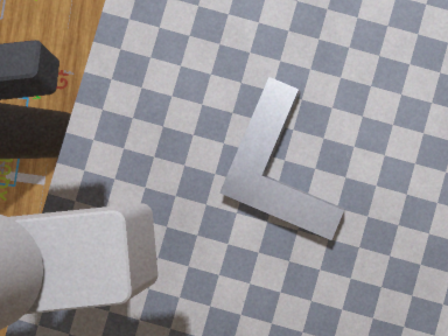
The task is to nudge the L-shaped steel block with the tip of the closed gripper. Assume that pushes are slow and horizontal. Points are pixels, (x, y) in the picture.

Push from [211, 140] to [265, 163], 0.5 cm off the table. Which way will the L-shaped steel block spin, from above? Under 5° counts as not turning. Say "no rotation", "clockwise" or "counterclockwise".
no rotation
